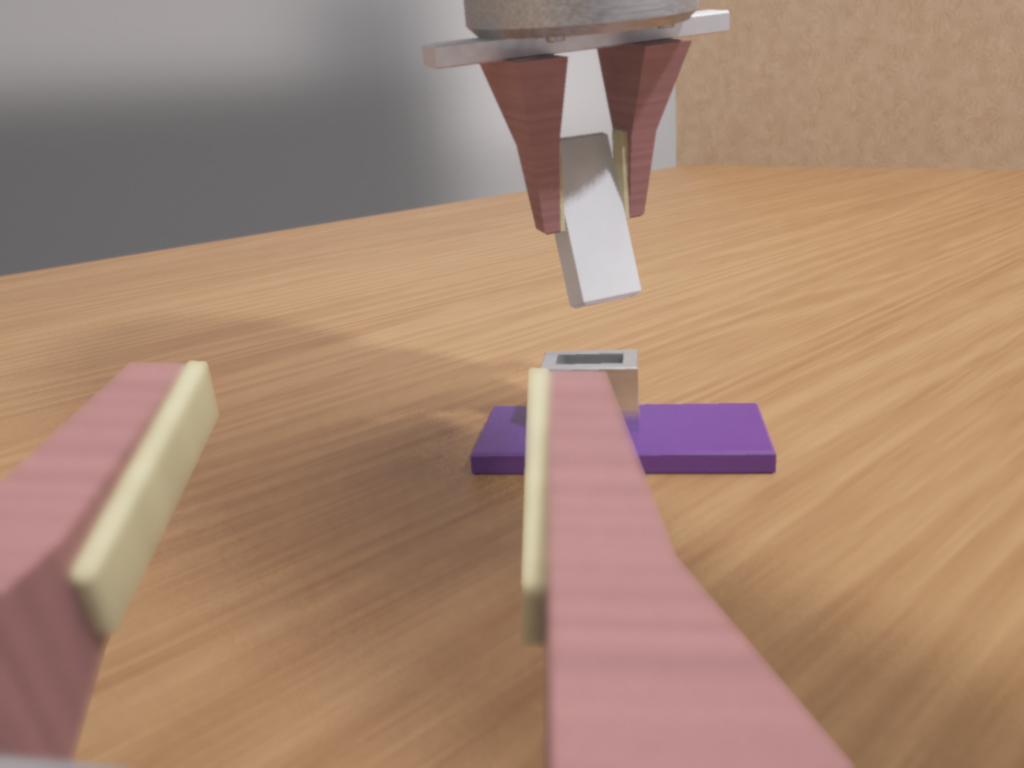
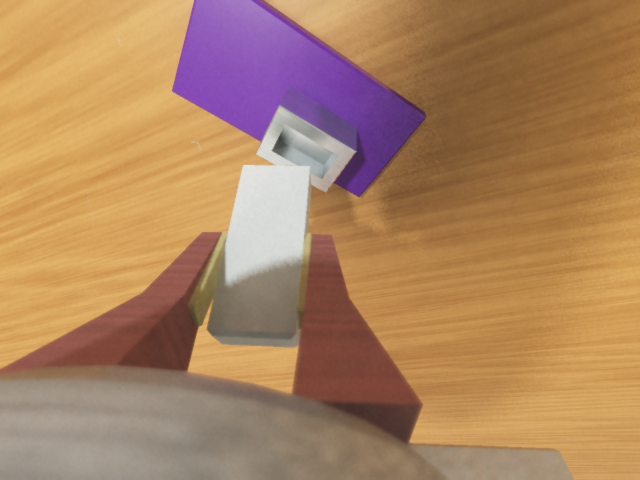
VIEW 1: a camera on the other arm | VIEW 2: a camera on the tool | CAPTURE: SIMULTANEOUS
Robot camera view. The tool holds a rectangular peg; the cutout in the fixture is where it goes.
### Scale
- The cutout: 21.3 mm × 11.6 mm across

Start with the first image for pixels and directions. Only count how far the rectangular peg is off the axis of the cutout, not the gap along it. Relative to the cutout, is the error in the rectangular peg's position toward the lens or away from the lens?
Away from the lens

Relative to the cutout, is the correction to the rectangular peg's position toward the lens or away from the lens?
Toward the lens

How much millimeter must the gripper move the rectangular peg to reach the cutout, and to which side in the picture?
6 mm to the left

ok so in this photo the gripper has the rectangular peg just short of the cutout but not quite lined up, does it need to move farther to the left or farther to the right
farther to the left

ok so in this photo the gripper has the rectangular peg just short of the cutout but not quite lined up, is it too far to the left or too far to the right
too far to the right

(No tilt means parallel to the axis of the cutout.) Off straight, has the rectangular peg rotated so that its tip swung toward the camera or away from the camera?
Toward the camera

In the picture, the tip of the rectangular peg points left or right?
right

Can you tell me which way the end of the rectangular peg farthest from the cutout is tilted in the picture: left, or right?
Left

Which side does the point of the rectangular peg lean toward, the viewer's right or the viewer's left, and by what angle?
The viewer's right, 10°
